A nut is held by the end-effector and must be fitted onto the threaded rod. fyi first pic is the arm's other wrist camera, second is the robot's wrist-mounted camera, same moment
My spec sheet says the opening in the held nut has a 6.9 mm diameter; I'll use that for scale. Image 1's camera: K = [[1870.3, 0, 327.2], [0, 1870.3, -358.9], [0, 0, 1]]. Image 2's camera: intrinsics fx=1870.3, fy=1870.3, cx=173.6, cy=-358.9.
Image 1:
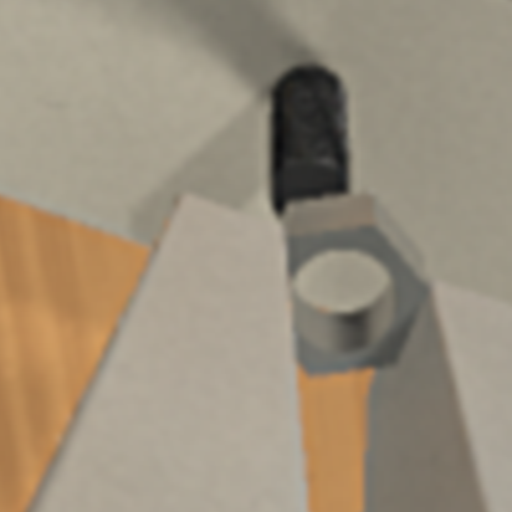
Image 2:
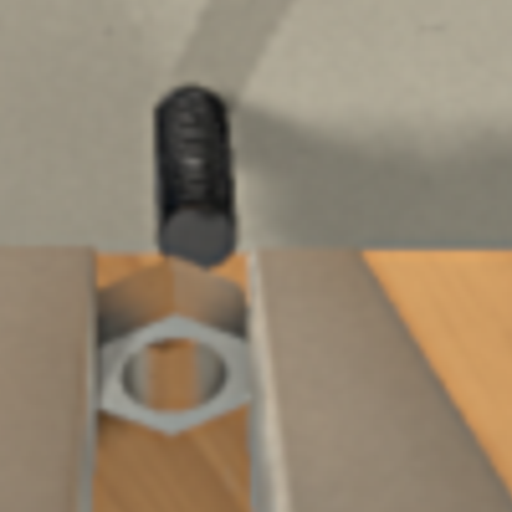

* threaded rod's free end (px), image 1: [309, 195]
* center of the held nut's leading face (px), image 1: [339, 263]
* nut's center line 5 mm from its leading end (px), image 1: [342, 300]
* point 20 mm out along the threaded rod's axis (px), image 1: [311, 372]
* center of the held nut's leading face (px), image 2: [169, 313]
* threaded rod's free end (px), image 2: [197, 240]
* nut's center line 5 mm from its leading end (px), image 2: [174, 374]
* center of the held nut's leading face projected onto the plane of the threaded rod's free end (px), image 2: [167, 240]
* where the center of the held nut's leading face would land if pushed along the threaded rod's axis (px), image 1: [337, 206]

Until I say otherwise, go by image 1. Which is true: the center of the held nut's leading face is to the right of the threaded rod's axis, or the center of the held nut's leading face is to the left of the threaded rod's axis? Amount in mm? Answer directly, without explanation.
2 mm right

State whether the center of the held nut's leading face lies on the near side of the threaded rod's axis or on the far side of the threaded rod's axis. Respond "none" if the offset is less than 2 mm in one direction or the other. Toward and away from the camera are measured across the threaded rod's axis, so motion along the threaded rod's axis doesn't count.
none

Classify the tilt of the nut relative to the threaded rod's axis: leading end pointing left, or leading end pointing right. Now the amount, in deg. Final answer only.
1 degree left

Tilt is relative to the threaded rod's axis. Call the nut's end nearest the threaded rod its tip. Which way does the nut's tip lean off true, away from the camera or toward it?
Away

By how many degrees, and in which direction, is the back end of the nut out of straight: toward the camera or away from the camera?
6°, toward the camera

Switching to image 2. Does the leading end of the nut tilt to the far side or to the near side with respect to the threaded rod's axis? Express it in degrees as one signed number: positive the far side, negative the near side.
-6

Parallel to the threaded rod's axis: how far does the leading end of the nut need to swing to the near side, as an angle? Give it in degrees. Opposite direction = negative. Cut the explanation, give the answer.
-6
